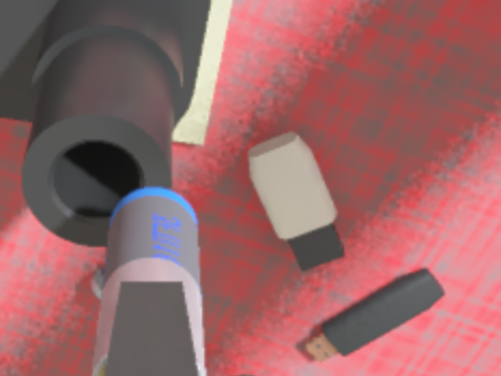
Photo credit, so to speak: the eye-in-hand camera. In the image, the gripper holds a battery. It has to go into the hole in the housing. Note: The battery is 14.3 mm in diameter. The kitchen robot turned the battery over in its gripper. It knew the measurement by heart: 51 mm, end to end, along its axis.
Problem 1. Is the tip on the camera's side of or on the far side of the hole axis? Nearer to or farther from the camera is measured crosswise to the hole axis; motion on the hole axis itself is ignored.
camera's side
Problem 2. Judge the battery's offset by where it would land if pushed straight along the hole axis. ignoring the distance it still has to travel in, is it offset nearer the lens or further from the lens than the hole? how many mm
nearer the lens, 2 mm
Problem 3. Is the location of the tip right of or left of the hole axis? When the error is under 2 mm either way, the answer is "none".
right
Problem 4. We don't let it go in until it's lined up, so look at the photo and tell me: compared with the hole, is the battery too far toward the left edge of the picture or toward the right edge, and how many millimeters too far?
Toward the right edge, 10 mm
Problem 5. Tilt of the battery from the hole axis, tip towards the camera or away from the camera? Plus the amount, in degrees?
away, 8 degrees
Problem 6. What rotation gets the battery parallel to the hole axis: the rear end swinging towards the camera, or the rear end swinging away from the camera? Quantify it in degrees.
away, 8 degrees
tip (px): (153, 227)
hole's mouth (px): (96, 183)
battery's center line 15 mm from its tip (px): (152, 267)
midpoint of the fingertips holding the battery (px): (151, 349)
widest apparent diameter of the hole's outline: 87 px
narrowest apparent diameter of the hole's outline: 76 px
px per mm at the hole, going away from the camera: 5.0
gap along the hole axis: 16 mm
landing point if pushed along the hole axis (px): (155, 178)
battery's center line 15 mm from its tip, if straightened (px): (151, 279)
